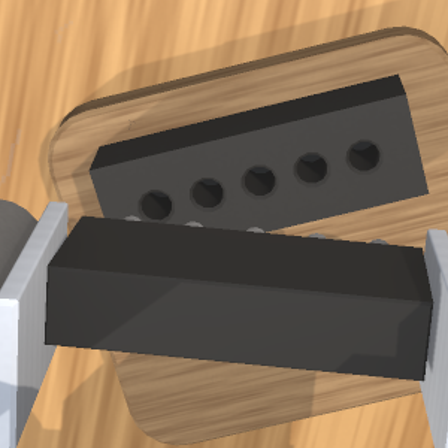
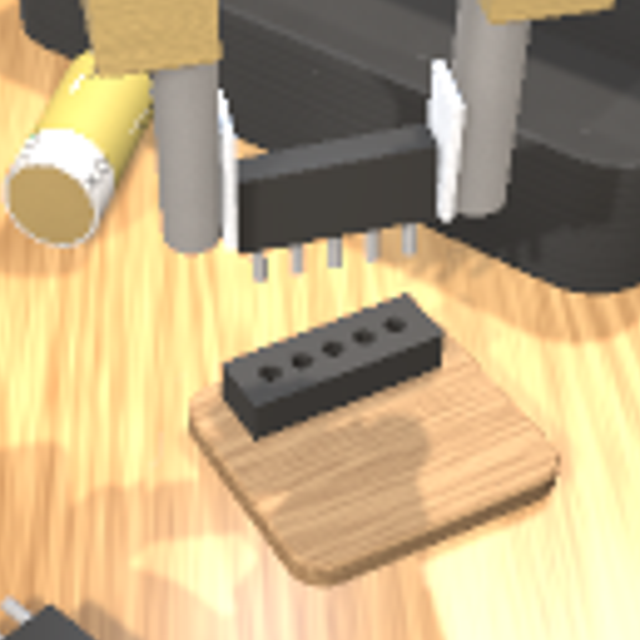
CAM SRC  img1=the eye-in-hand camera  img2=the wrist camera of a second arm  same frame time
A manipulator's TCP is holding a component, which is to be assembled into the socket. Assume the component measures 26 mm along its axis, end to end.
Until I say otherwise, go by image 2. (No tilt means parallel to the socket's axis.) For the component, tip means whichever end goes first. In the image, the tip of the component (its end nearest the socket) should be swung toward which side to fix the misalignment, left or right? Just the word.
left
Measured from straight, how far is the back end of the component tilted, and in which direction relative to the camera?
3°, away from the camera
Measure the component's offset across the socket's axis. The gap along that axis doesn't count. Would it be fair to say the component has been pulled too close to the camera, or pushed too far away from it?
pushed
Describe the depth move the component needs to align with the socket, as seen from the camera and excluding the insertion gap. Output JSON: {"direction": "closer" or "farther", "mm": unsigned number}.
{"direction": "closer", "mm": 1.0}
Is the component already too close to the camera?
No
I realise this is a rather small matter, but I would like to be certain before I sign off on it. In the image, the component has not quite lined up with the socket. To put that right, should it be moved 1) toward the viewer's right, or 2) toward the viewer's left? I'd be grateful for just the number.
1
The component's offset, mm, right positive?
-0.8 mm
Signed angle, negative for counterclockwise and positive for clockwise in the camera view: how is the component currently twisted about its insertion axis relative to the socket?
19°
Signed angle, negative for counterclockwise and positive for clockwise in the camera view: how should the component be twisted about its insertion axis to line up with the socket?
-19°
